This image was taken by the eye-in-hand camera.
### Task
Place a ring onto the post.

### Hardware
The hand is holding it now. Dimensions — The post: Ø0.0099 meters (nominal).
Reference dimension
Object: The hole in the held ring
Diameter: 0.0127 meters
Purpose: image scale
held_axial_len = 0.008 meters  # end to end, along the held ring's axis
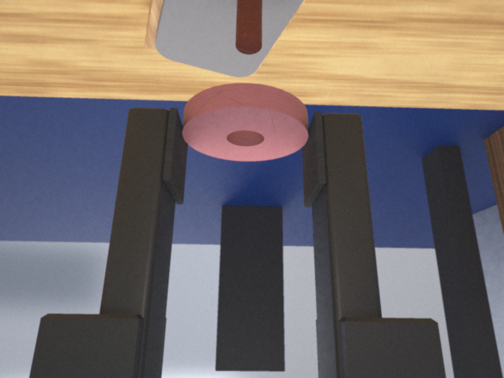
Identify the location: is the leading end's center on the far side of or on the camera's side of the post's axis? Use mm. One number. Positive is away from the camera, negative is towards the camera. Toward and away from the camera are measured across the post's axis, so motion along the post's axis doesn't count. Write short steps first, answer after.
Leading end at (245, 117), post at (248, 45)
Gap along the axis ≈ 30.8 mm
Pushed straight on, it lands at (247, 44)
Its miss has a component of 1.4 px towards the camera
Scale that way ≈ 1.89 px/mm
Offset = 1.4 / 1.89 = 0.7 mm
So: -0.7
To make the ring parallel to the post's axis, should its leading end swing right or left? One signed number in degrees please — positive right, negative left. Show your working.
Leading end at (245, 117)
10 mm back along its center line: (245, 144)
If it were straight, that would be at (245, 143)
The difference has a component of 0.1 px left
At about 2.97 px/mm, that's 0.1 / 2.97 = 0.0 mm
Its rear end leans asin(0.0 / 10) = 0° that way
So: 0
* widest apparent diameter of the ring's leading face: 123 px
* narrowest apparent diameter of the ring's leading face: 60 px
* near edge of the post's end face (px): (249, 35)
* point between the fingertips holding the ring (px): (245, 128)
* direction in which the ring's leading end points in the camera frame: [0.02, -0.96, 0.28]
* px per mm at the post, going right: 2.7
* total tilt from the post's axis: 2°
